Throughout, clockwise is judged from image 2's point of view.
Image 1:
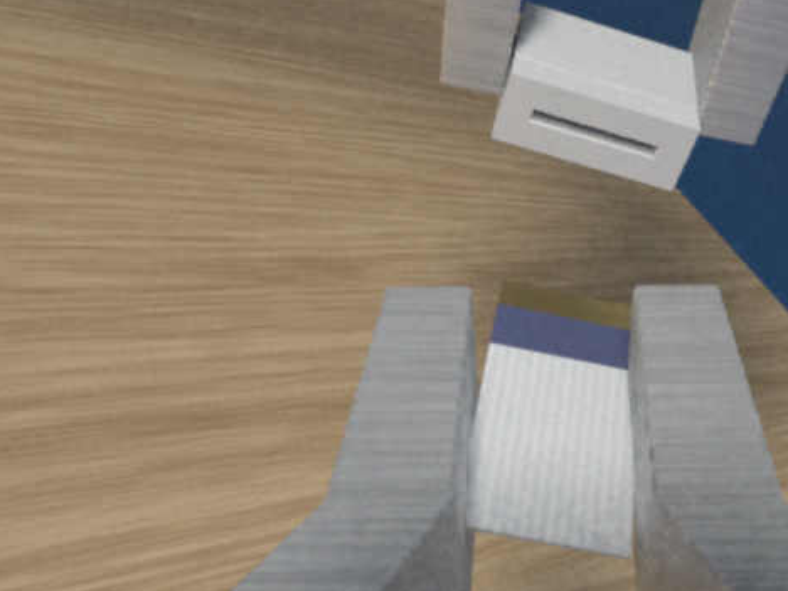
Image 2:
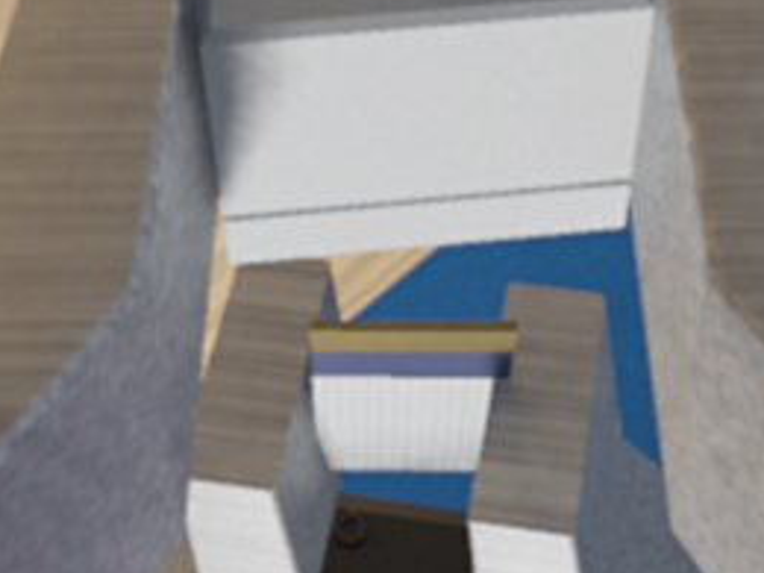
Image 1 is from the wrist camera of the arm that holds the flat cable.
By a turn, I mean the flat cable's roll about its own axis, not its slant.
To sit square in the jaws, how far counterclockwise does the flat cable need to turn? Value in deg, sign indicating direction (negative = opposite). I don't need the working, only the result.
-10
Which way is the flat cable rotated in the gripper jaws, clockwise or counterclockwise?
Counterclockwise
